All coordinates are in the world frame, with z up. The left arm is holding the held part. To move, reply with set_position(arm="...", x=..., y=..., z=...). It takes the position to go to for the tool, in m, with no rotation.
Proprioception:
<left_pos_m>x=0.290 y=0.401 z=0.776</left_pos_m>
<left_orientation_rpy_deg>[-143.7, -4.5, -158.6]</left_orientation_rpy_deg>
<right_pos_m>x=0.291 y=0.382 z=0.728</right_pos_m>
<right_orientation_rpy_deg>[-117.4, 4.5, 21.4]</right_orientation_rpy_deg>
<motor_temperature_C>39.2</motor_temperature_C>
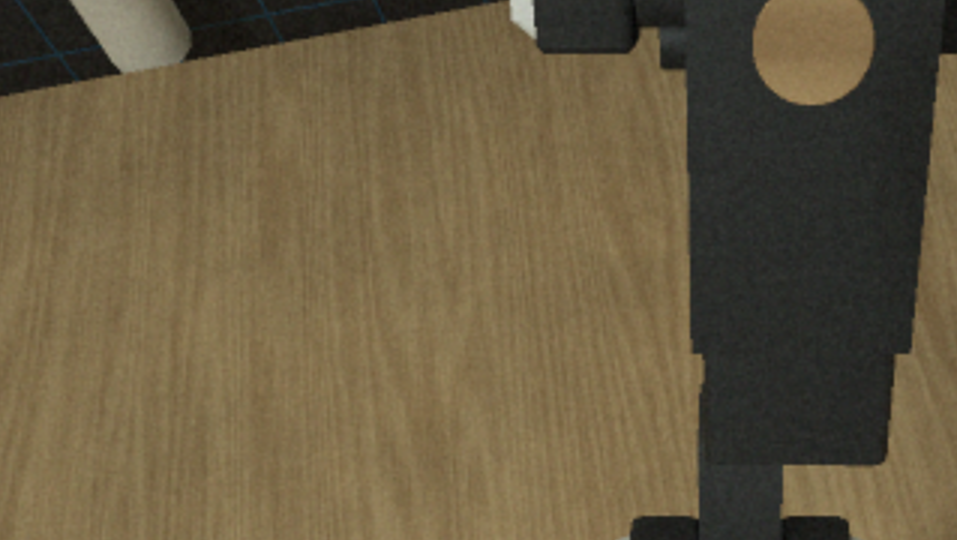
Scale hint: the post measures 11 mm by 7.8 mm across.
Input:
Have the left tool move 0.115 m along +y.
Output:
set_position(arm="left", x=0.290, y=0.516, z=0.776)
